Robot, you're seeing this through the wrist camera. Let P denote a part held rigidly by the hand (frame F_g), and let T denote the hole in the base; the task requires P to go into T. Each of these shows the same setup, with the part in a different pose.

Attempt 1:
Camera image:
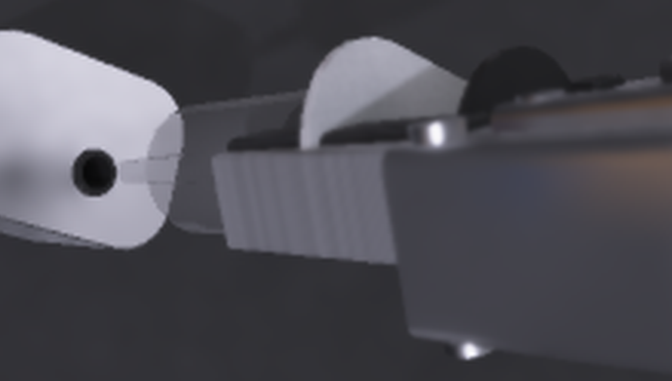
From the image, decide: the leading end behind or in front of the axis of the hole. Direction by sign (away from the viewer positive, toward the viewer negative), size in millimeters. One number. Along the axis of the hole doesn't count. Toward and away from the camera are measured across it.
0

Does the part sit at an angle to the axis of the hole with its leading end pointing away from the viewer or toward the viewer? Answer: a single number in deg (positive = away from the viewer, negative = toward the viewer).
0

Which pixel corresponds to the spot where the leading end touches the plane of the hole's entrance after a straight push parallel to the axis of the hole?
(97, 172)

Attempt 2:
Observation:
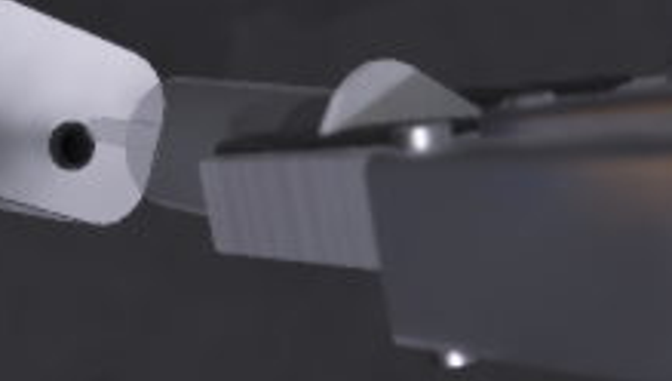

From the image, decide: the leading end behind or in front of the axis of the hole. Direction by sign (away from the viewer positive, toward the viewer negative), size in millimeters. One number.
-1

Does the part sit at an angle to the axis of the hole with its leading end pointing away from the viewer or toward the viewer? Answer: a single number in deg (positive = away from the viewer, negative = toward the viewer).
-3

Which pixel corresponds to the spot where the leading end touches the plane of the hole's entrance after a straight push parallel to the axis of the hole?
(71, 128)

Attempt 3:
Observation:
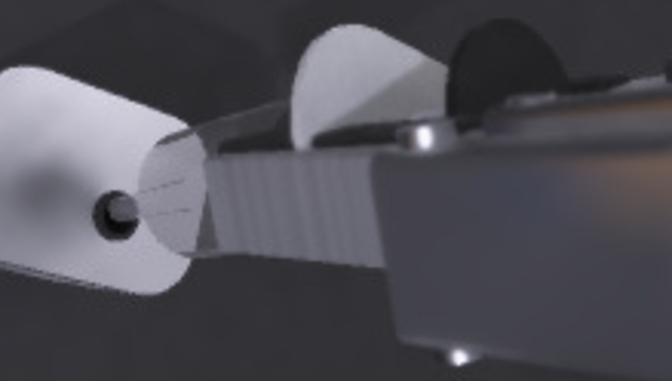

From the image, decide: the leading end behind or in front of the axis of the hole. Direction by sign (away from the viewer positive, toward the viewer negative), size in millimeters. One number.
0

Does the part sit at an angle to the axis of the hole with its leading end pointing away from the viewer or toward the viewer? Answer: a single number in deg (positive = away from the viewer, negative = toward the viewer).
0

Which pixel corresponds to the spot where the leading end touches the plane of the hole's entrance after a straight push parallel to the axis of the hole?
(117, 209)

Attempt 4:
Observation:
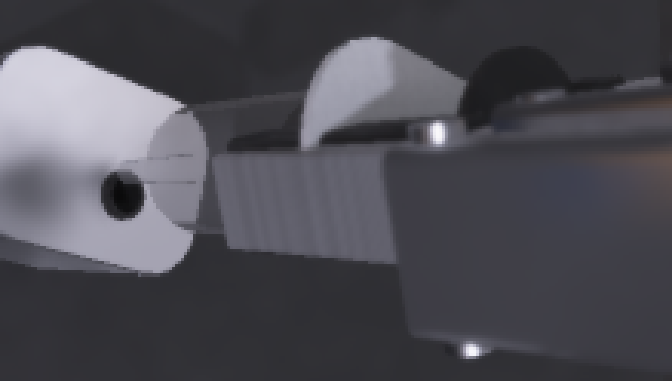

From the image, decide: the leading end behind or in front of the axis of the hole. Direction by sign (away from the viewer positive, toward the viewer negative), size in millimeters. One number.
-1

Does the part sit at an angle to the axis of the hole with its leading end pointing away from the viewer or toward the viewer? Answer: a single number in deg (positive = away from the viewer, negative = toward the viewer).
5

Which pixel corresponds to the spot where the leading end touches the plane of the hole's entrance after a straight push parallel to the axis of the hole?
(121, 172)

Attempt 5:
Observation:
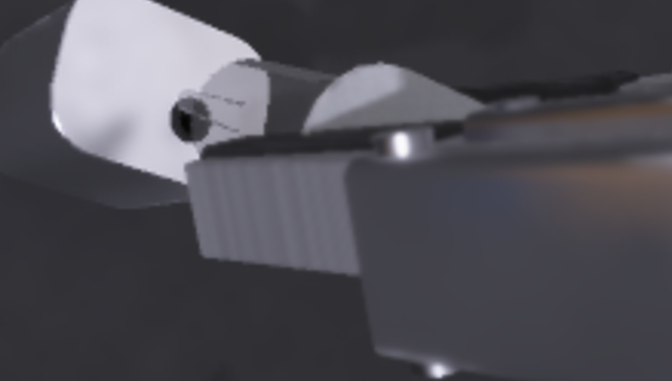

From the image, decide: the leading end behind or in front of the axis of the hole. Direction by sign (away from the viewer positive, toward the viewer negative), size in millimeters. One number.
-7

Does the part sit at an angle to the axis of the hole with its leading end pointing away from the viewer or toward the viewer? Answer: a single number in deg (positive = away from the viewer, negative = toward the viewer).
12

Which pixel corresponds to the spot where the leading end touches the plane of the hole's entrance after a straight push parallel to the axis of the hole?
(159, 109)

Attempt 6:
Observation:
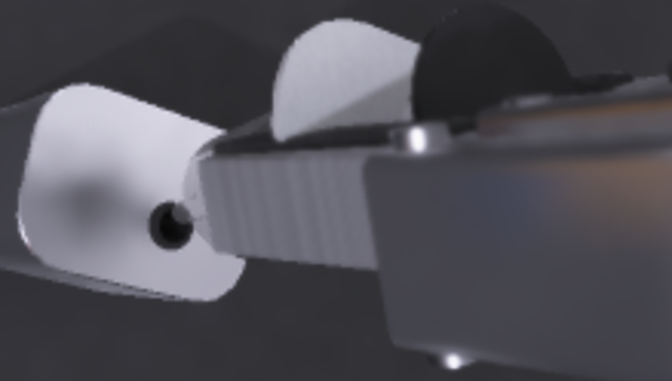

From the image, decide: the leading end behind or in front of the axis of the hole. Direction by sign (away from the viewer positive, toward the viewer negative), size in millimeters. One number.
1

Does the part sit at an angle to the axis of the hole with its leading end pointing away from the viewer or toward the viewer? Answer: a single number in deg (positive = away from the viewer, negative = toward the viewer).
7

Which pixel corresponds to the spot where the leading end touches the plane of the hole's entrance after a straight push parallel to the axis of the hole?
(177, 212)

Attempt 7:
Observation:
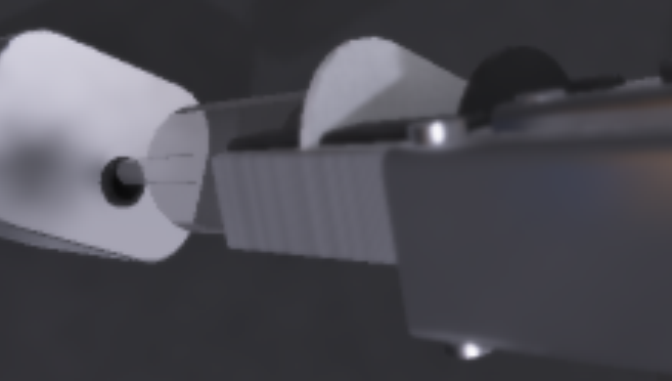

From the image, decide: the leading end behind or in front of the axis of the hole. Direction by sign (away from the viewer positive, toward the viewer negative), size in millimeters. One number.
0

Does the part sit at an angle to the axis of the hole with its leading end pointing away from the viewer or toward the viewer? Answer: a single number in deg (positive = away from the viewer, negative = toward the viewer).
5

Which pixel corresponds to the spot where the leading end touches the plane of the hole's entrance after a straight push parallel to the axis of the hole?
(125, 171)
